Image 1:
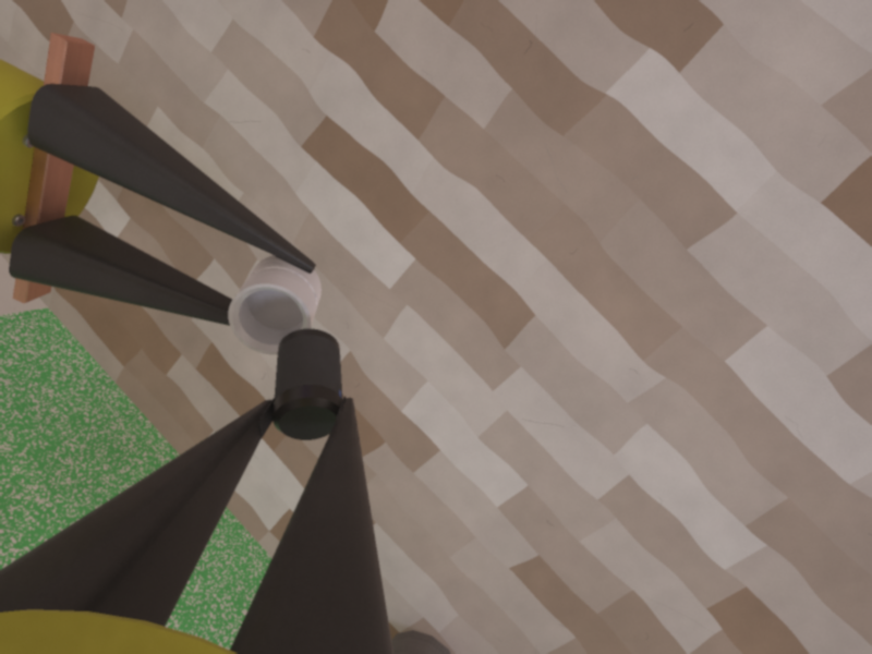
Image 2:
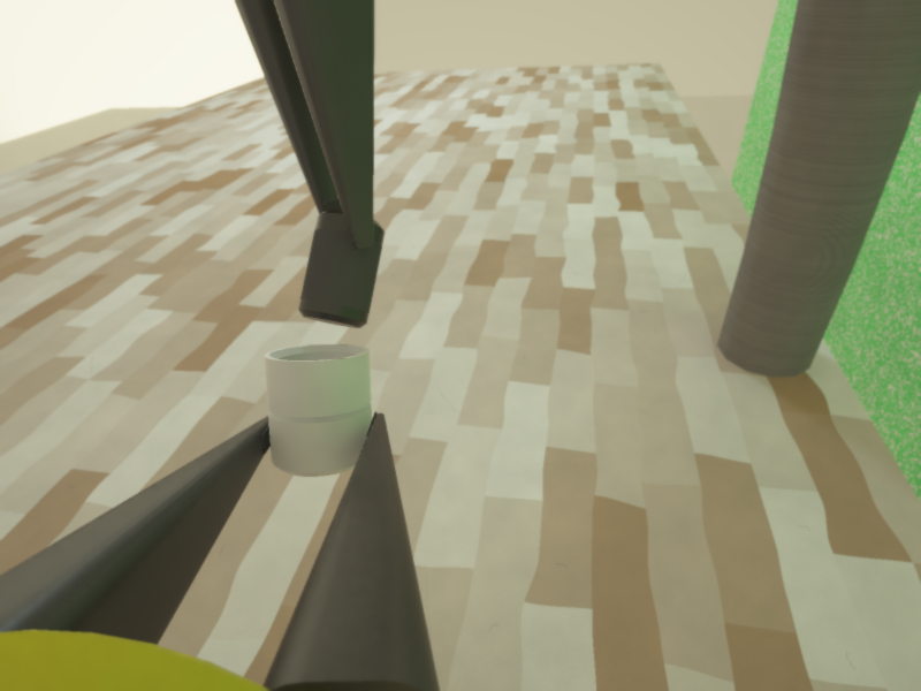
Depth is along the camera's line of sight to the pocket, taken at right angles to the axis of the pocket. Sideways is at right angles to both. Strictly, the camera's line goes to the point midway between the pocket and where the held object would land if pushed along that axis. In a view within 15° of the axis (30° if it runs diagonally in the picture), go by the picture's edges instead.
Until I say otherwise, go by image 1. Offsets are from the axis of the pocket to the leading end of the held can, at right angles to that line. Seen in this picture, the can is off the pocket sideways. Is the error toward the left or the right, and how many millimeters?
Toward the right, 17.4 mm
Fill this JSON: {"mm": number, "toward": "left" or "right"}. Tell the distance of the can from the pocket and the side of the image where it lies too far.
{"mm": 17.4, "toward": "right"}
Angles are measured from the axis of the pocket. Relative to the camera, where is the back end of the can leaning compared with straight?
Away from the camera
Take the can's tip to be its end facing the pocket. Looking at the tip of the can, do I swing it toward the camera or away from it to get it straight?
Away
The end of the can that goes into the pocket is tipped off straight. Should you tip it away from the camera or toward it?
away
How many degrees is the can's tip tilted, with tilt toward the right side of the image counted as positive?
-12°
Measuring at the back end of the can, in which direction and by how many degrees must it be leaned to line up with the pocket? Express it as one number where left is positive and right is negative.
+12°
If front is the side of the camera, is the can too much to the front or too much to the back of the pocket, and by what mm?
Too much to the back, 1.1 mm.
